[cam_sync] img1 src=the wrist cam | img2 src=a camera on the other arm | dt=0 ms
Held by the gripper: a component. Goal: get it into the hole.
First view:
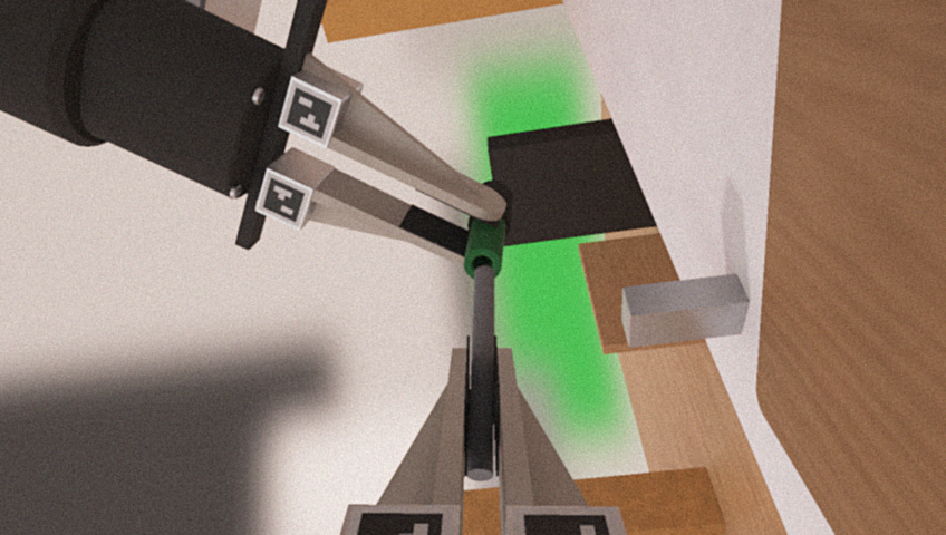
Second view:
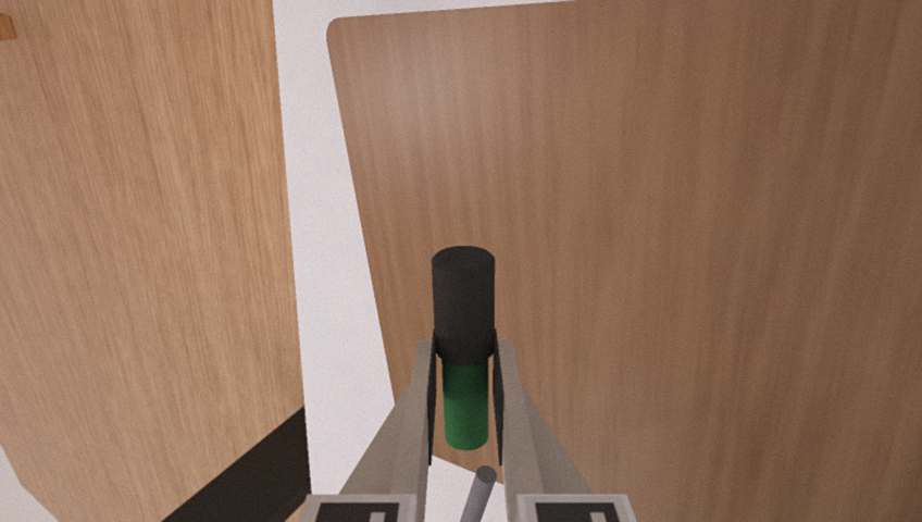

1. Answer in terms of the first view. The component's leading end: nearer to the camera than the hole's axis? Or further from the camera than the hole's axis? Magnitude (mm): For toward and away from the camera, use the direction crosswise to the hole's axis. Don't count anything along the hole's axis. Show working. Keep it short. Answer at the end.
The first view: tip at (484, 273), hole at (482, 265)
The second view: tip at (486, 474), hole at (466, 435)
Let g be the gap along the axis, d the offset away from the first view's camera, and s the offset to the right in the first view
s ≈ 1.0 mm
In the first view it looks 2.1 mm out along the axis: 0.51 g + 0.86 d = 2.1
In the second view it looks 10.5 mm out along the axis: 0.77 g - 0.19 d - 0.61 s = 10.5
Solving: g = 13.1 mm, d = -5.3 mm
Final answer: nearer, 5.3 mm

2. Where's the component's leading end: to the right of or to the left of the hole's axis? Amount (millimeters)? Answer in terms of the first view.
right, 1.0 mm

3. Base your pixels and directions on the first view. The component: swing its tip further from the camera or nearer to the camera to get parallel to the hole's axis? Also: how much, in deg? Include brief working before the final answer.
If it were straight, the component would be seen about 31° from end-on
It's seen about 46° from end-on
Its tail end leans 46 - 31 = 15° further from the camera, so its tip points nearer to the camera
Final answer: further, 15 deg
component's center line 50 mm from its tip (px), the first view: (481, 428)
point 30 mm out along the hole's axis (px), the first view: (473, 320)
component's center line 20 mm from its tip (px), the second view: (471, 516)
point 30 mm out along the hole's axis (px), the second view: (468, 518)
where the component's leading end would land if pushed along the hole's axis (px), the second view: (486, 436)
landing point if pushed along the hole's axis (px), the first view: (488, 251)

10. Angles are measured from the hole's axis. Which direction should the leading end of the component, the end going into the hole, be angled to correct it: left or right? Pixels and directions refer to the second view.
left

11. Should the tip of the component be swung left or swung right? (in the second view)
It should be swung left.
